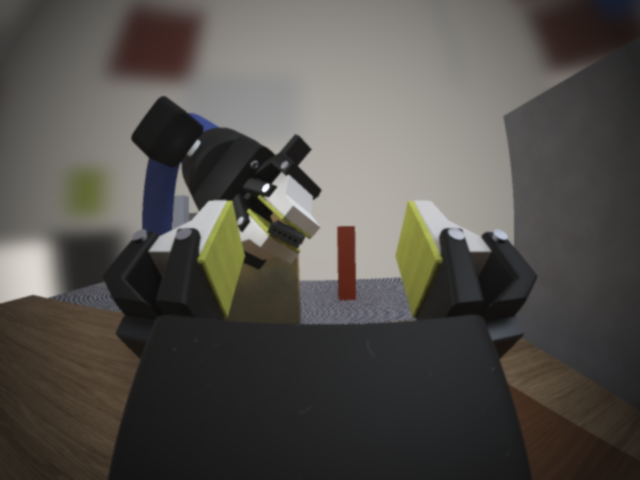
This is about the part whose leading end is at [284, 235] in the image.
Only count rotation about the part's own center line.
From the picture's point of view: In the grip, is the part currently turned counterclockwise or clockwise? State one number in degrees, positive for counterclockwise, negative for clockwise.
11
